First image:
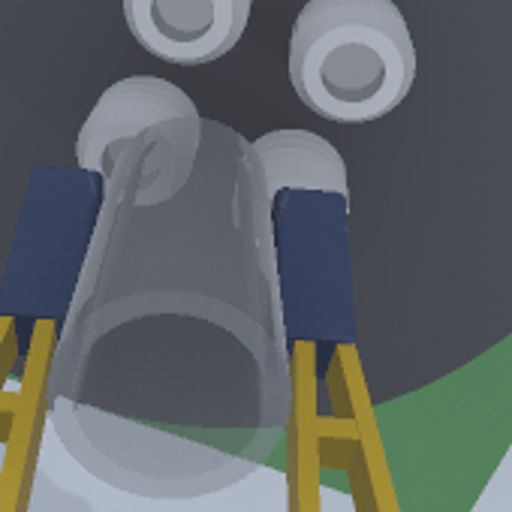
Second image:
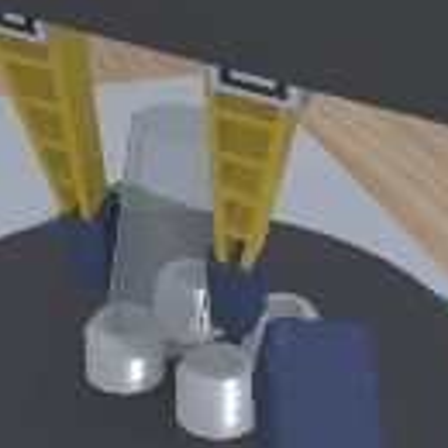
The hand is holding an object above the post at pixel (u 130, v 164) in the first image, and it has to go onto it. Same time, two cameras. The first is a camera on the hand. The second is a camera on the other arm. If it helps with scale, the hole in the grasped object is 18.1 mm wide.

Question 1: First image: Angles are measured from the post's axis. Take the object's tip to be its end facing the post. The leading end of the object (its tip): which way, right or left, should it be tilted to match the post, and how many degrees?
Right, 4°

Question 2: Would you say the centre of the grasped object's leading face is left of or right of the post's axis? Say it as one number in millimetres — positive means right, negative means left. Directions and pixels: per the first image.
+9.4

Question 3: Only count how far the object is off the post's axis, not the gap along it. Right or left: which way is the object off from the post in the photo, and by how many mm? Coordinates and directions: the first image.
Right, 9.4 mm

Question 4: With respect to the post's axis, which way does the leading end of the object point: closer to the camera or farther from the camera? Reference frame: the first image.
Farther

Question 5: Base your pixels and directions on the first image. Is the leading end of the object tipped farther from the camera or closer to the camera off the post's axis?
Farther
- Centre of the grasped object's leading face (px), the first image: [189, 189]
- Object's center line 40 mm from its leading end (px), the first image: [173, 352]
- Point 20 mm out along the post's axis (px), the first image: [98, 235]
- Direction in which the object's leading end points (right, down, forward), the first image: [-0.01, -0.28, 0.96]
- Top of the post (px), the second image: [124, 319]
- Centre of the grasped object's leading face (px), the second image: [159, 328]
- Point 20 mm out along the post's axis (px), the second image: [124, 239]
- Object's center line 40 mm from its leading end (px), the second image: [183, 157]
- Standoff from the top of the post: 1.5 mm
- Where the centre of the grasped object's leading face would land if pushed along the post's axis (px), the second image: [159, 334]
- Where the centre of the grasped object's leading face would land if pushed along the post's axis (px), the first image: [190, 184]
